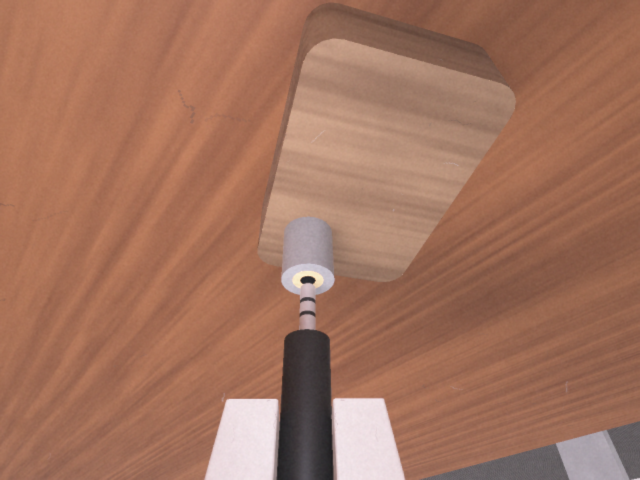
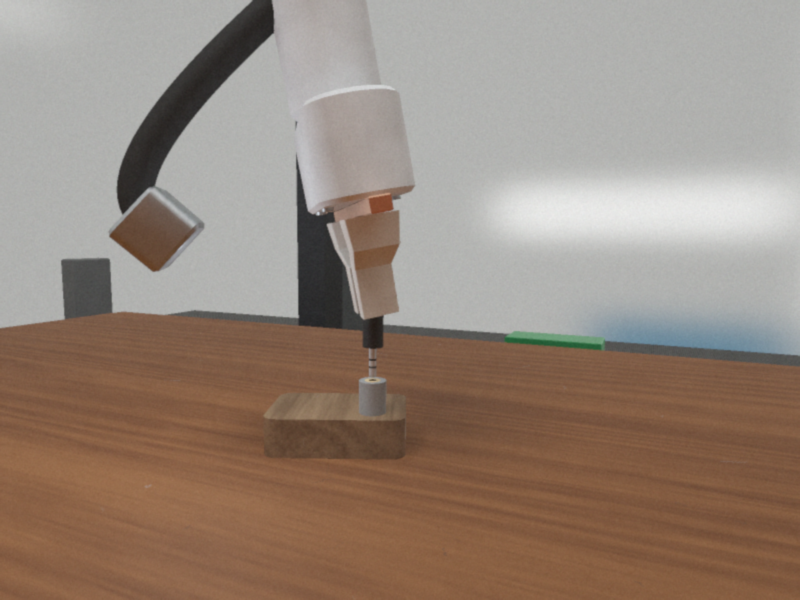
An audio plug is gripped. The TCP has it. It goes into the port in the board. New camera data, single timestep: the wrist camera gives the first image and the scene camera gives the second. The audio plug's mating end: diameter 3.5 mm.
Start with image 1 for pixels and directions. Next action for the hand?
It's lined up and straight, so push it straight in.
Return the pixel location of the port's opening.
[307, 280]
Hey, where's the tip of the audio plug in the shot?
[307, 286]
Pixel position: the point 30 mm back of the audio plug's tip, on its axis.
[306, 419]
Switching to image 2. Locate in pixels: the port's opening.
[372, 380]
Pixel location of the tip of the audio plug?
[372, 376]
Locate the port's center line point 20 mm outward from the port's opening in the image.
[372, 337]
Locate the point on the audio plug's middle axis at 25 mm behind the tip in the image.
[373, 322]
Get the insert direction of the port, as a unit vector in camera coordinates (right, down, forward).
[-0.01, 0.99, 0.11]
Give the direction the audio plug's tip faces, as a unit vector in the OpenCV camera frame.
[-0.01, 0.99, 0.12]
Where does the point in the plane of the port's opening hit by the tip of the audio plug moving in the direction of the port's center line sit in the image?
[372, 380]
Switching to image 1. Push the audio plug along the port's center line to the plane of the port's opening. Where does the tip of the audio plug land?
[307, 280]
